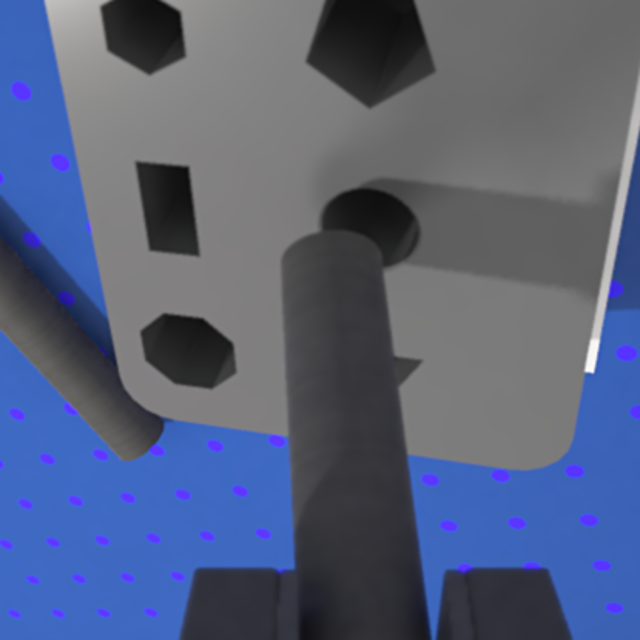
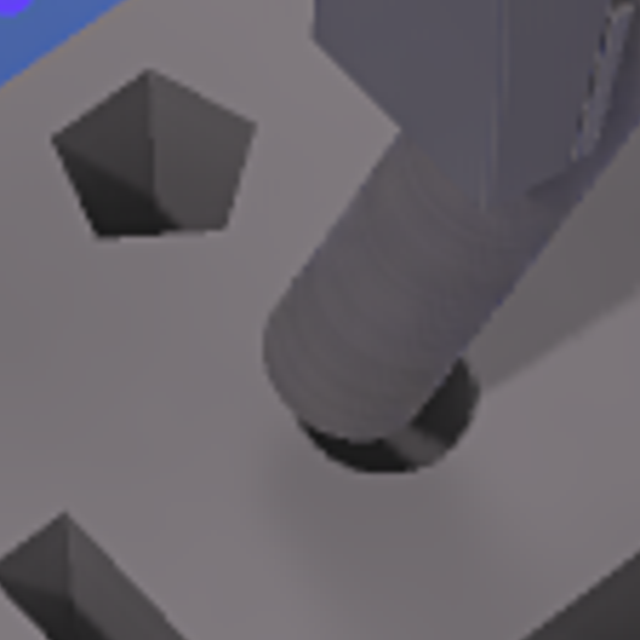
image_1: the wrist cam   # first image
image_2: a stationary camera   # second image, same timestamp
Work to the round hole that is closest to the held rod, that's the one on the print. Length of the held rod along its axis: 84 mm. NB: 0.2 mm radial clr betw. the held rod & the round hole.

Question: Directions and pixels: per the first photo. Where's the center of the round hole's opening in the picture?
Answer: (369, 231)
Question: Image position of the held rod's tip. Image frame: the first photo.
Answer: (331, 262)
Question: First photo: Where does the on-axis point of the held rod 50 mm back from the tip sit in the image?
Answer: (358, 571)
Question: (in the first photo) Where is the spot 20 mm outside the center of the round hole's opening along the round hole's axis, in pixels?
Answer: (346, 308)
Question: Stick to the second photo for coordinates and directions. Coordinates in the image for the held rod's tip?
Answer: (345, 360)
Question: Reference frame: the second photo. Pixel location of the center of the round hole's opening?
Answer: (385, 393)
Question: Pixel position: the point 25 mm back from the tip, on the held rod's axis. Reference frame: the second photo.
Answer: (444, 227)
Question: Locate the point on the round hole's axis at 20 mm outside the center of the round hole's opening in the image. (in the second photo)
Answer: (386, 279)
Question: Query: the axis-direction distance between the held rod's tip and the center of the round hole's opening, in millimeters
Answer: 10.1 mm
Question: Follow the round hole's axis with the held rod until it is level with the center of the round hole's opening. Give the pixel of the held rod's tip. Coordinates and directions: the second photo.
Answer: (345, 417)
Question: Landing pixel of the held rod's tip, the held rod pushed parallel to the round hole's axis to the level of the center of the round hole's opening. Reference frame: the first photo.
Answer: (343, 226)
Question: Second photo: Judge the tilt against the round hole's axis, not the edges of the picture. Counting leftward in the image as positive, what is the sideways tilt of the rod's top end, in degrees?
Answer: -21°
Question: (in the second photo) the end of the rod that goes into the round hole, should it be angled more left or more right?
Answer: right
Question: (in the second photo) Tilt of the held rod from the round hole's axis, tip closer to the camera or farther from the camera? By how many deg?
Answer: Farther, 1°
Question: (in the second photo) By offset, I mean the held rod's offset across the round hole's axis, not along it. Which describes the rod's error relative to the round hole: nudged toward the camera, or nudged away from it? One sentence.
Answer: It's nudged toward the camera.
